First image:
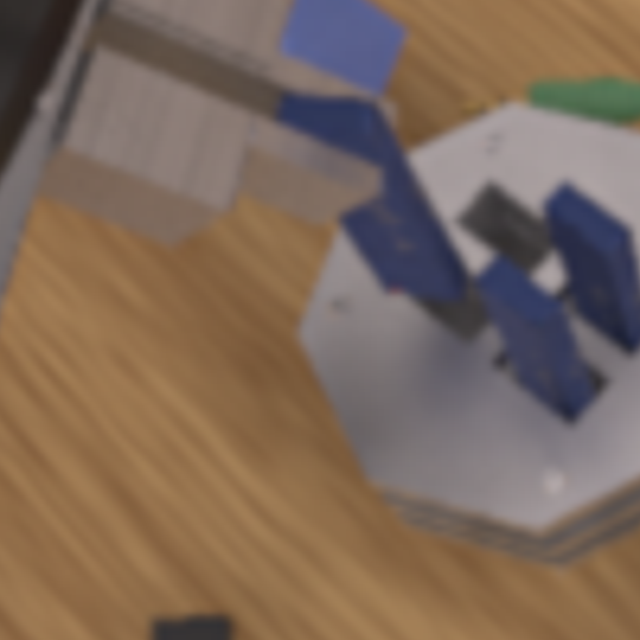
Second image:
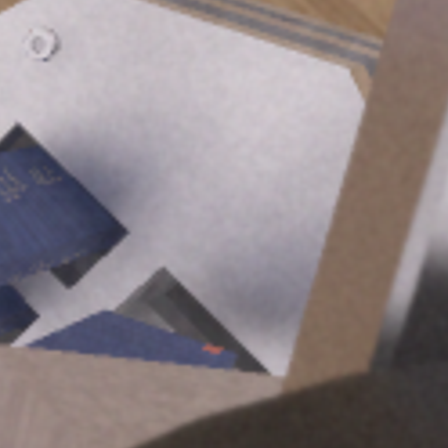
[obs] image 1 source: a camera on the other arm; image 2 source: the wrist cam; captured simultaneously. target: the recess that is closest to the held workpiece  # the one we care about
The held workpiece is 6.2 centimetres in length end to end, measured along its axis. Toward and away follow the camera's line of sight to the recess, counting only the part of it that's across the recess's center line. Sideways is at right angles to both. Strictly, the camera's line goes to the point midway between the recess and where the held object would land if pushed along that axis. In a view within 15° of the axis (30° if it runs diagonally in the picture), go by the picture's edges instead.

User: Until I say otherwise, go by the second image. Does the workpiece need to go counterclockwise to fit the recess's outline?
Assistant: No

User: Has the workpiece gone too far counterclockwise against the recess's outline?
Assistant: Yes

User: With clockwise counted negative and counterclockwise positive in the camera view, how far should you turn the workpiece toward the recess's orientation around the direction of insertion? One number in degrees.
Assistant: -30°

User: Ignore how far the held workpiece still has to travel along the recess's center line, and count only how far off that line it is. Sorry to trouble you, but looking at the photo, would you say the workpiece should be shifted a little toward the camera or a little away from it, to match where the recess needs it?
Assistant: away

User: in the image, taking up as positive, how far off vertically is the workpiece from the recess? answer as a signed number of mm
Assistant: +2 mm

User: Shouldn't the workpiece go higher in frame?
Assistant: No

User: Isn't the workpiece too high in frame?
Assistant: Yes
